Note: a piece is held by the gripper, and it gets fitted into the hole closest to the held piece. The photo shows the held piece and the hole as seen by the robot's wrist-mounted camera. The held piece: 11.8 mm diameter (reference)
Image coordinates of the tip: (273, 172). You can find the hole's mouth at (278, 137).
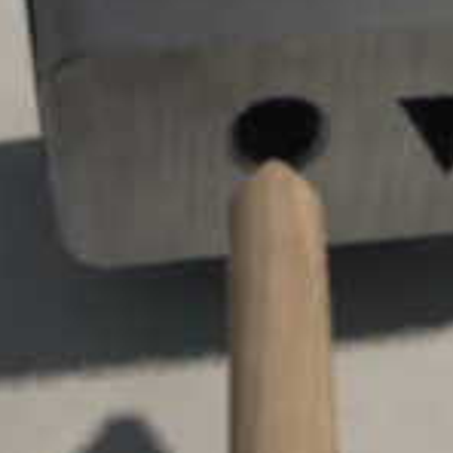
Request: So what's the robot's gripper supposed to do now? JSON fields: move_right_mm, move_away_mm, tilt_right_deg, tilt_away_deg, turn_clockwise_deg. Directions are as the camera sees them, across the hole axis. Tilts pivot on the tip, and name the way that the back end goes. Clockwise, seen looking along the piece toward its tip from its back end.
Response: {"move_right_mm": 1.8, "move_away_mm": 3.0, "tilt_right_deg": 8, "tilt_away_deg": 3, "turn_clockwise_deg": 0}
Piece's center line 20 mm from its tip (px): (277, 282)
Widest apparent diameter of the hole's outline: 88 px
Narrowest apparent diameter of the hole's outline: 66 px
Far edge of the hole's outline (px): (286, 168)
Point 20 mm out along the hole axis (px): (305, 238)
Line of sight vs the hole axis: 41.2 deg
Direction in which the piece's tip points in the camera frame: [0.00, -0.72, 0.69]
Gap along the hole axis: 1.00 cm
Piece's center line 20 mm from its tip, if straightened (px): (301, 282)
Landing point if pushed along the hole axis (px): (261, 124)
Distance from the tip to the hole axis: 0.35 cm
